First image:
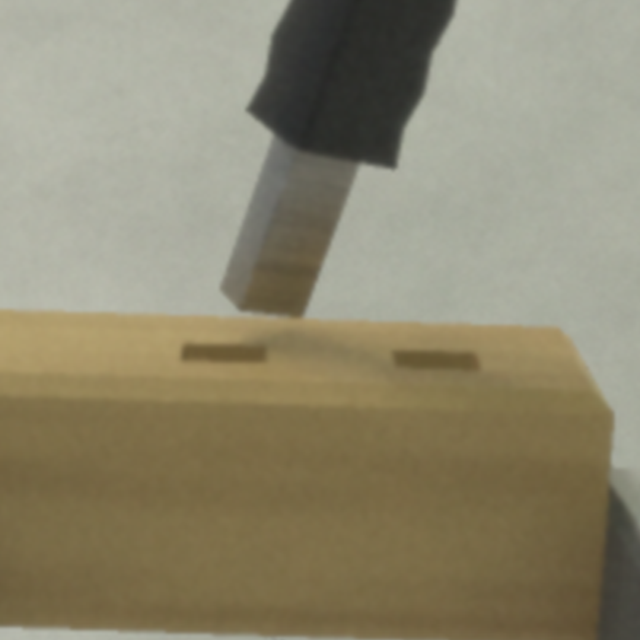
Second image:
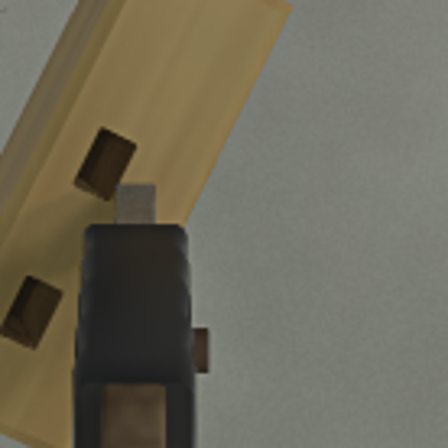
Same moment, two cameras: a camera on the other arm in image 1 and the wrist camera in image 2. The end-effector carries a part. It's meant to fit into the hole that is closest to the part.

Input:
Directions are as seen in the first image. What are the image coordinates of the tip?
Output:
(260, 304)

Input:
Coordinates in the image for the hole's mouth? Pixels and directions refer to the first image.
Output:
(224, 353)

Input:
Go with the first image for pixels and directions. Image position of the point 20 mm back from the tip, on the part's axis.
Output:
(349, 60)

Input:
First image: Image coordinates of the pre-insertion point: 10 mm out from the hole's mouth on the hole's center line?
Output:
(227, 222)

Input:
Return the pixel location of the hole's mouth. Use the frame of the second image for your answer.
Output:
(105, 164)

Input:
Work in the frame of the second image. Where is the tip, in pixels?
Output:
(135, 211)

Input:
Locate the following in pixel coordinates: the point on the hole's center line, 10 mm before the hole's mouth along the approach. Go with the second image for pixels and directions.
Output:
(123, 179)

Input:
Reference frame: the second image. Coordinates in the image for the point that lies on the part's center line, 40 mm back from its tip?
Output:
(133, 434)

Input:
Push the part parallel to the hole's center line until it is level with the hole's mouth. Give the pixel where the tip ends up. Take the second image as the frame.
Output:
(130, 207)

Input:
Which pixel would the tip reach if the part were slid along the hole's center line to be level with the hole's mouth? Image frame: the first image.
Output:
(259, 336)

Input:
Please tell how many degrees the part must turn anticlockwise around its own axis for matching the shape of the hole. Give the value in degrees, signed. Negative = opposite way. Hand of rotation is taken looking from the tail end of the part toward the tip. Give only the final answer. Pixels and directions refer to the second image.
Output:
-28

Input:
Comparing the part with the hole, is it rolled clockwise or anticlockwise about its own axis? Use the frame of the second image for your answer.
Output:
Anticlockwise

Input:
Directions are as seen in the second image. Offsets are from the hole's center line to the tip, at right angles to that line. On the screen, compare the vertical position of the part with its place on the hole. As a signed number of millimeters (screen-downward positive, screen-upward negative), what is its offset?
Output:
+4 mm

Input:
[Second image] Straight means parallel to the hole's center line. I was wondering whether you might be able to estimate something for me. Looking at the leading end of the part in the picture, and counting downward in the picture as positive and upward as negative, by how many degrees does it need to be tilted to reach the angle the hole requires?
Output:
+14°

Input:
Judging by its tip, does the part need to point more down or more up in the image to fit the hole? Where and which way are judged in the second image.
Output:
down

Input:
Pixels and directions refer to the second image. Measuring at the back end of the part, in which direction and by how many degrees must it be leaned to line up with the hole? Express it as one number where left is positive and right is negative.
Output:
-10°

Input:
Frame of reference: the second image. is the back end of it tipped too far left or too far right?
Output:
left

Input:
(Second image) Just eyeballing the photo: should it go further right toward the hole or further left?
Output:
It should go further left.

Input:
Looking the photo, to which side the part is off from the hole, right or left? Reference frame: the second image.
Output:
Right
